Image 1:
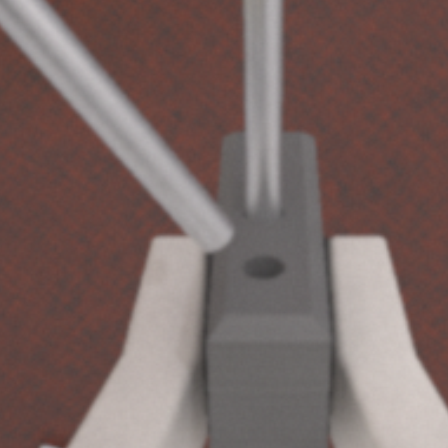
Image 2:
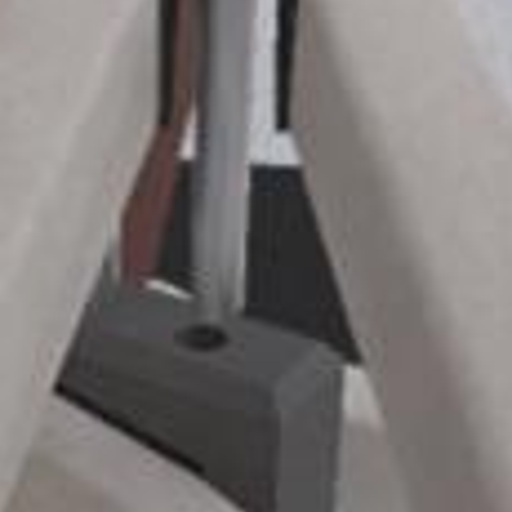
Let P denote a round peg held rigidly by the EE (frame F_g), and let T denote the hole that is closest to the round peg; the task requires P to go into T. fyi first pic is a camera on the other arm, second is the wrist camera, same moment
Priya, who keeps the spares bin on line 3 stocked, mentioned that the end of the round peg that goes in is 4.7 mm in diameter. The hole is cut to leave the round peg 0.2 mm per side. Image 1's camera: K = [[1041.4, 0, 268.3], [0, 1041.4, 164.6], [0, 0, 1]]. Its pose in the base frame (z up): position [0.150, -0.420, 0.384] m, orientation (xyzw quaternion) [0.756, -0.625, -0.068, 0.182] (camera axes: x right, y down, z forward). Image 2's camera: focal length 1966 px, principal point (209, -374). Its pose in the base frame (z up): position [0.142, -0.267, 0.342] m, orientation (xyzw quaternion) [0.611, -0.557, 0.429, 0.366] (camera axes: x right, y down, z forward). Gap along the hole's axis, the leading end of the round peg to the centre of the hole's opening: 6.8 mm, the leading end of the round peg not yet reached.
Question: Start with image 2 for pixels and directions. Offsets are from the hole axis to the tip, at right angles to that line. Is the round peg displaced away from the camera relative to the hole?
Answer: No
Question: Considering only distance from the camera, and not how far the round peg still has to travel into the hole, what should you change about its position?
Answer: Move it farther from the camera
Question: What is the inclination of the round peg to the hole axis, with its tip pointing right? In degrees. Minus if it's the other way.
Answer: 1
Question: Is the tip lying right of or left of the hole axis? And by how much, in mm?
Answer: right, 1 mm
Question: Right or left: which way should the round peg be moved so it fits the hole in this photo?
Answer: left
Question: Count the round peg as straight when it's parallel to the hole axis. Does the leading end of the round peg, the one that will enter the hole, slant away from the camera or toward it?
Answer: away
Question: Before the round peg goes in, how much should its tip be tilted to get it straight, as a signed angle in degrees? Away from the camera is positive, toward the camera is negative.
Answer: -32°
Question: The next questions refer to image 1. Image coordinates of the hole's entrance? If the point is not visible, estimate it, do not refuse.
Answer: (263, 266)
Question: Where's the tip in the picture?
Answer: (218, 237)
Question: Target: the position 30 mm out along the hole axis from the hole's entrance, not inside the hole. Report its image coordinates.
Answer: (262, 35)
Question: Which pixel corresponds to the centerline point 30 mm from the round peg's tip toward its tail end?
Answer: (60, 55)
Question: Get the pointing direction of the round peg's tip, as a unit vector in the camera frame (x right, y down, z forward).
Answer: [0.48, 0.63, 0.61]
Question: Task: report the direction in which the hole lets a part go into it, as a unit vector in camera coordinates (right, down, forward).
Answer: [0.00, 0.87, 0.49]
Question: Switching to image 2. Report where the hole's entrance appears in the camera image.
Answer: (201, 336)
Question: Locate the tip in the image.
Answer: (216, 302)
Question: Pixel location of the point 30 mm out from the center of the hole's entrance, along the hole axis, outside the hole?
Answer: (220, 31)
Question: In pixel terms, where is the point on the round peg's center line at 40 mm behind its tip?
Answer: (226, 23)
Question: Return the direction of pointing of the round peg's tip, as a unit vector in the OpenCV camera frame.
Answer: [-0.02, 0.76, 0.65]
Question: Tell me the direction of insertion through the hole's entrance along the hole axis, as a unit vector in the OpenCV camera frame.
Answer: [-0.06, 0.99, 0.15]
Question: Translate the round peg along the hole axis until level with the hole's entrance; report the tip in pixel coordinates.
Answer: (211, 372)
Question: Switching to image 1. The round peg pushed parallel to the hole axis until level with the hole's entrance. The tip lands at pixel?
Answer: (219, 285)
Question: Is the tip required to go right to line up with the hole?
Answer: yes
